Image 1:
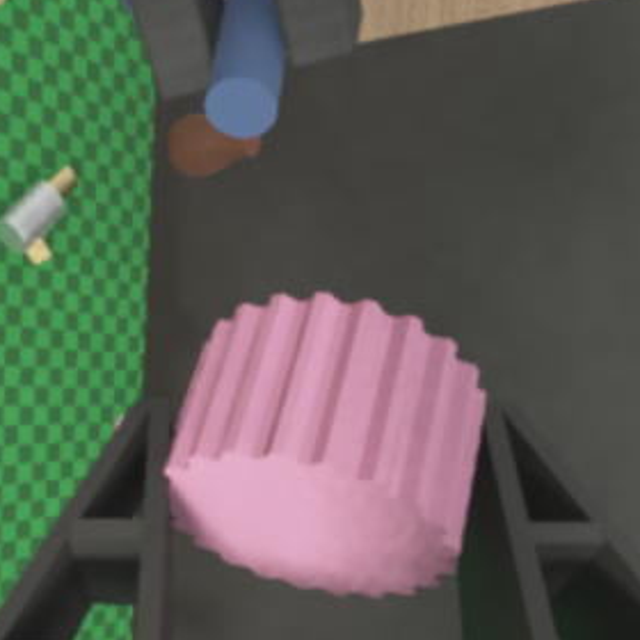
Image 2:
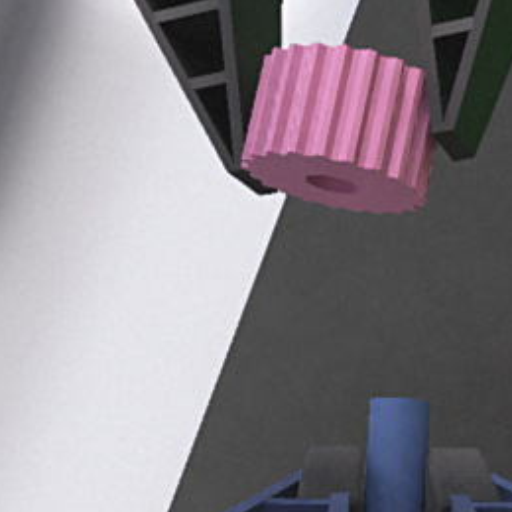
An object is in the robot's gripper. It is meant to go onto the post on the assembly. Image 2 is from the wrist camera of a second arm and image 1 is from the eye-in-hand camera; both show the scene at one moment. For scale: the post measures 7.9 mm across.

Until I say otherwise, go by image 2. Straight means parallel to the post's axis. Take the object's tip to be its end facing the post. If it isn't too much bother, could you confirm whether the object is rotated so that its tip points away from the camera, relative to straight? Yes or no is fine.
Yes
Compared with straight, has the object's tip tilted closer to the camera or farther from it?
Farther from the camera.
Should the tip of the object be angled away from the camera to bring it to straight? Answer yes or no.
no
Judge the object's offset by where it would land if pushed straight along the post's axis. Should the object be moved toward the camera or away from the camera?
toward the camera
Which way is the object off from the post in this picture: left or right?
left
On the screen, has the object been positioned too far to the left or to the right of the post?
It has been positioned too far to the left.
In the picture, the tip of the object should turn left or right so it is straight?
right
